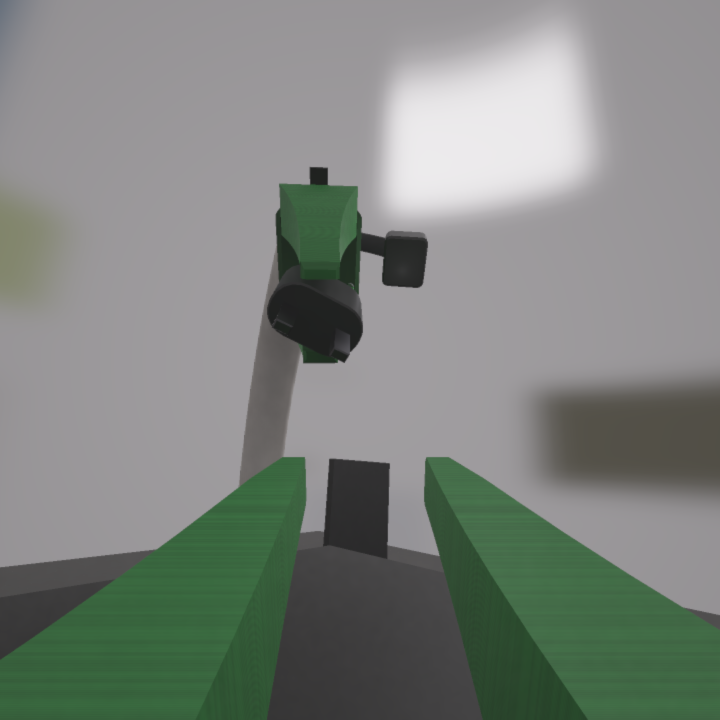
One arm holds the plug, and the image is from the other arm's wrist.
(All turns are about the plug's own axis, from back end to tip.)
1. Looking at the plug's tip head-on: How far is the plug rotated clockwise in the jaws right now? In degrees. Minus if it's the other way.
27
